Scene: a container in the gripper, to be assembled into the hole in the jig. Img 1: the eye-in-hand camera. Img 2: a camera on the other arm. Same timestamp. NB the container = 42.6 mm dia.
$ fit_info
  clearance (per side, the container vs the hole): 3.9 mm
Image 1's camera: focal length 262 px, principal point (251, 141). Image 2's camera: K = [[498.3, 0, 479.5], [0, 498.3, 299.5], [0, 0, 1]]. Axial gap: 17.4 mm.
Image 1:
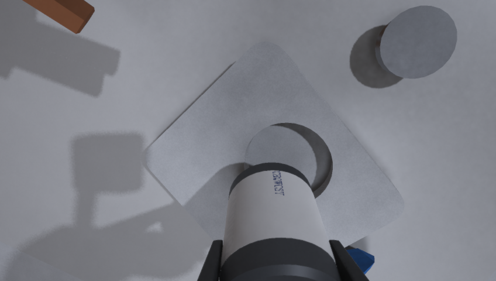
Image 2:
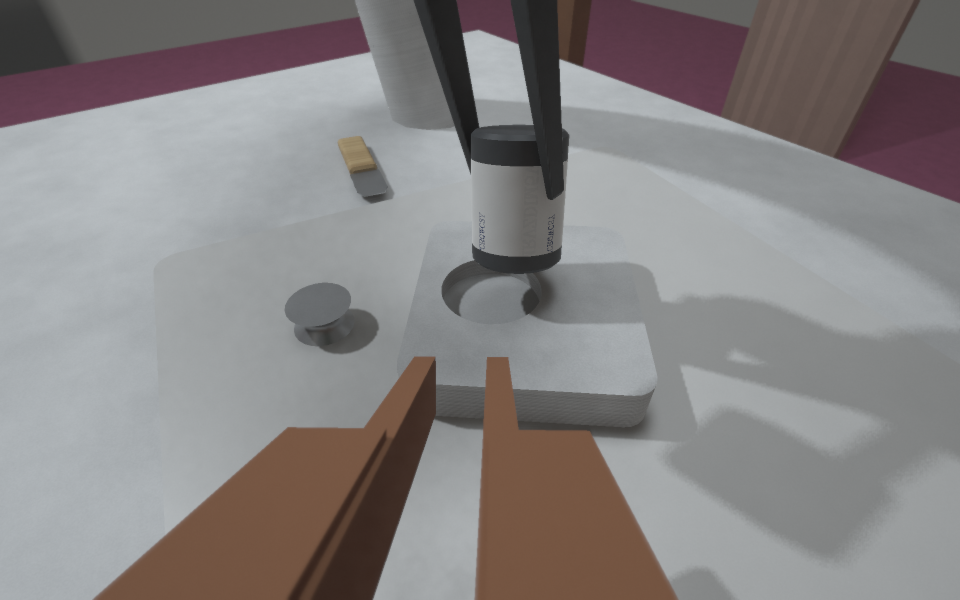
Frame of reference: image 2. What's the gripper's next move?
Swing the container's back end 17 degrees toward the viewer, pivoting on its leading end. Move the container 12 mm to the left and 3 mm toward the viewer. Then slide it straight in.
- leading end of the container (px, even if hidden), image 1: (270, 194)
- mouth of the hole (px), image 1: (286, 166)
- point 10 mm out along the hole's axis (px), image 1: (284, 172)
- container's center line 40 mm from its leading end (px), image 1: (276, 261)
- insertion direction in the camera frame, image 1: [0.22, -0.27, 0.94]
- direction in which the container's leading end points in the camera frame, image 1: [0.00, -0.46, 0.89]
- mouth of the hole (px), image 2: (491, 288)
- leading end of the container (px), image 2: (516, 258)
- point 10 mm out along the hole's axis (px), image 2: (491, 273)
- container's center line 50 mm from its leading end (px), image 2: (519, 152)
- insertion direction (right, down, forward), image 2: [0.00, 0.74, 0.67]
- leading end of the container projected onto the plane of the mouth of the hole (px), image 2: (514, 286)
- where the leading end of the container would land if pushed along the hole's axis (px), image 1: (274, 181)
